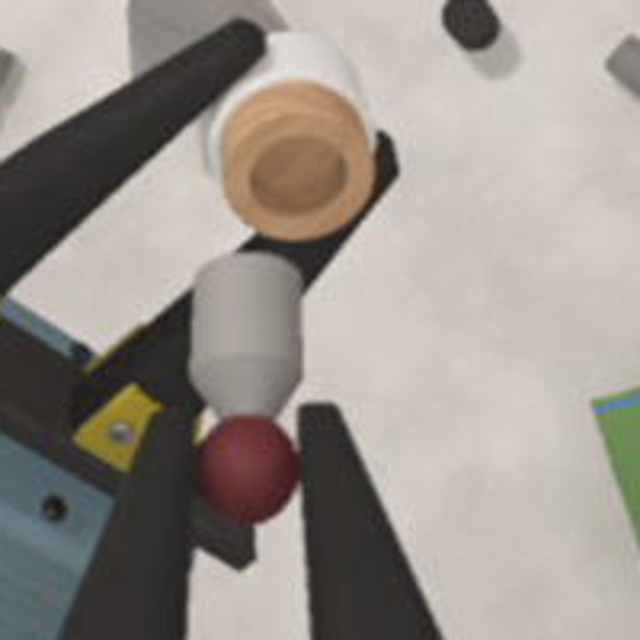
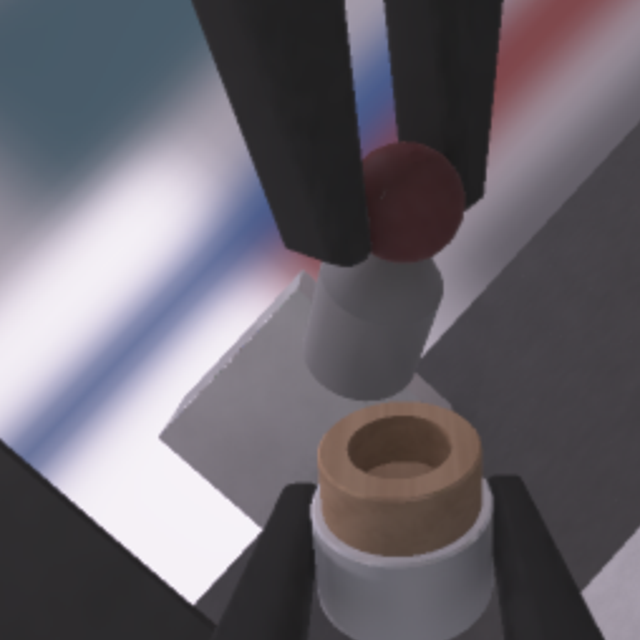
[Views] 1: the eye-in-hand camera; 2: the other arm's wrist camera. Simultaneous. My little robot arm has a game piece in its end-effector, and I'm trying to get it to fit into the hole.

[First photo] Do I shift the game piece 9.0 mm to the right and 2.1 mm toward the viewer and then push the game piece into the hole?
Not yet. Swing the game piece's tail end 6° to the right and 24° toward the viewer, pivoting on its leading end. Then make that move, and push it straight in.
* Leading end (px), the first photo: (248, 276)
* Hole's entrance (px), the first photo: (298, 177)
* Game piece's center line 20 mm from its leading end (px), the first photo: (247, 420)
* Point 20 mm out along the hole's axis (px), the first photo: (312, 257)
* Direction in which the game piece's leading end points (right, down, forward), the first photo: [-0.02, -0.78, 0.62]
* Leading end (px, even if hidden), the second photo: (360, 355)
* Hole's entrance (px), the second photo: (399, 445)
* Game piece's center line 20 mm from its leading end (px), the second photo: (392, 242)
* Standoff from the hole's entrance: 19.5 mm
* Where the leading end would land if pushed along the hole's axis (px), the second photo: (367, 484)
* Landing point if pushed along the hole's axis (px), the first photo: (241, 197)
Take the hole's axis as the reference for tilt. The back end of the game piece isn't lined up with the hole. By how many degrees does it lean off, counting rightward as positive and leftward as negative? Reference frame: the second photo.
+13°
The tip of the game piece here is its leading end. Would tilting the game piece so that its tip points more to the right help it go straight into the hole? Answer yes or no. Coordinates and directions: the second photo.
yes
